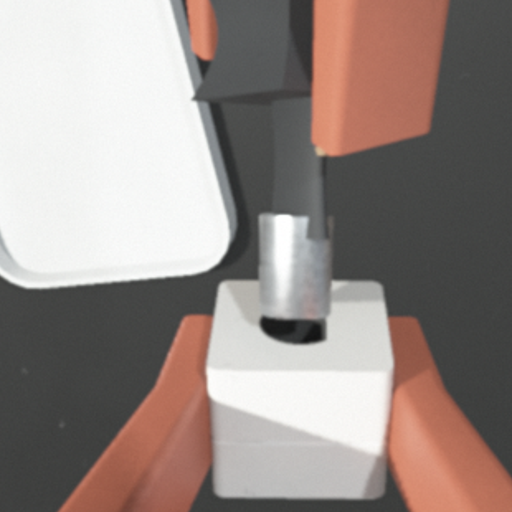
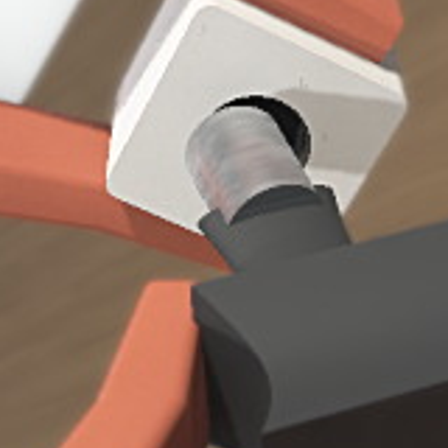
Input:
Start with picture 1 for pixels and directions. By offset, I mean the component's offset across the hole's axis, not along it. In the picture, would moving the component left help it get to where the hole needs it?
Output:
No
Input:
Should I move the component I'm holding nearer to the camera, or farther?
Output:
I should move it farther.
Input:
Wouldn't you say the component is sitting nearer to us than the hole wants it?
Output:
Yes
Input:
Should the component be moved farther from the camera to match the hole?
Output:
Yes
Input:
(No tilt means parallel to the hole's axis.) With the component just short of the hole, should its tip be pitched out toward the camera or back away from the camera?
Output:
Back away from the camera
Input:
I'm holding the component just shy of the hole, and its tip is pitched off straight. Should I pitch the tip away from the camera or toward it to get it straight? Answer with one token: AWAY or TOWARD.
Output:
AWAY
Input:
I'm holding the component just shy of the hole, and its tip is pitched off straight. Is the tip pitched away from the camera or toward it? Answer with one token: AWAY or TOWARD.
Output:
TOWARD
